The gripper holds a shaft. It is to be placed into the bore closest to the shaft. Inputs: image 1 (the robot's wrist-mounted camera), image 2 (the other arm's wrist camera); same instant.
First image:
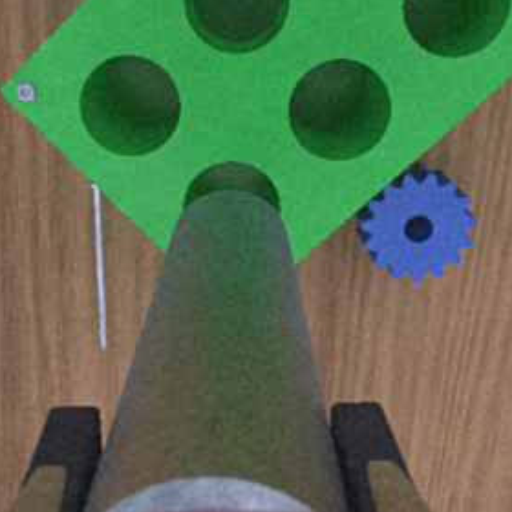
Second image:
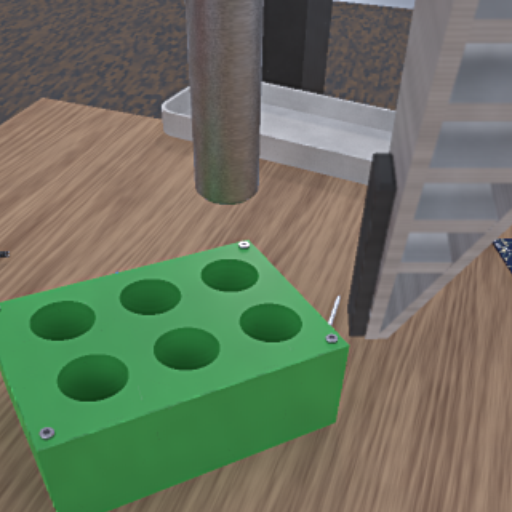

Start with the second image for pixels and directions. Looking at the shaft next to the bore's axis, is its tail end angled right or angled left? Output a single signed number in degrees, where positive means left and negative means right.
1
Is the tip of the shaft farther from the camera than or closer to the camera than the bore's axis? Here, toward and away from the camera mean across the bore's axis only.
closer
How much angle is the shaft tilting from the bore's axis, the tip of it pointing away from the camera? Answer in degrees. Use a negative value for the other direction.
2
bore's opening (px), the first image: x=231, y=209
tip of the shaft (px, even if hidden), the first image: x=229, y=245
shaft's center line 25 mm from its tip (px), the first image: x=228, y=282
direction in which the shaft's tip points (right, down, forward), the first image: [0.04, -0.25, 0.97]
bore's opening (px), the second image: x=229, y=274
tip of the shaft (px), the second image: x=227, y=190
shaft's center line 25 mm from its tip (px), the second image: x=226, y=128
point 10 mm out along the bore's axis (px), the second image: x=229, y=255
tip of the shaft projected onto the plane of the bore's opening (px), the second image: x=227, y=279
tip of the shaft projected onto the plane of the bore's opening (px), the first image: x=231, y=195
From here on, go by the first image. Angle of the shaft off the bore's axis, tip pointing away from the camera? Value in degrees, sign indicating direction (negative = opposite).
2
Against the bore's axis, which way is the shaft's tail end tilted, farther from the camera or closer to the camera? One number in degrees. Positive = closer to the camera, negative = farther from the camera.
2
